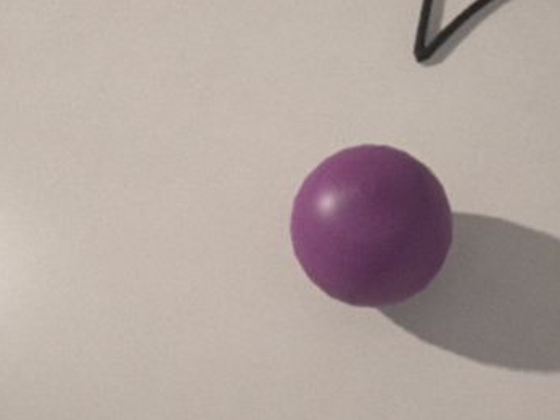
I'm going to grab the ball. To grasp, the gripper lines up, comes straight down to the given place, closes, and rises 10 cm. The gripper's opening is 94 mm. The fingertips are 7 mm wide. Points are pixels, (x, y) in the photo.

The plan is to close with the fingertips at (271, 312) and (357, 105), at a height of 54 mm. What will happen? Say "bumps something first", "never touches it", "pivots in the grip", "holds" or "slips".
slips
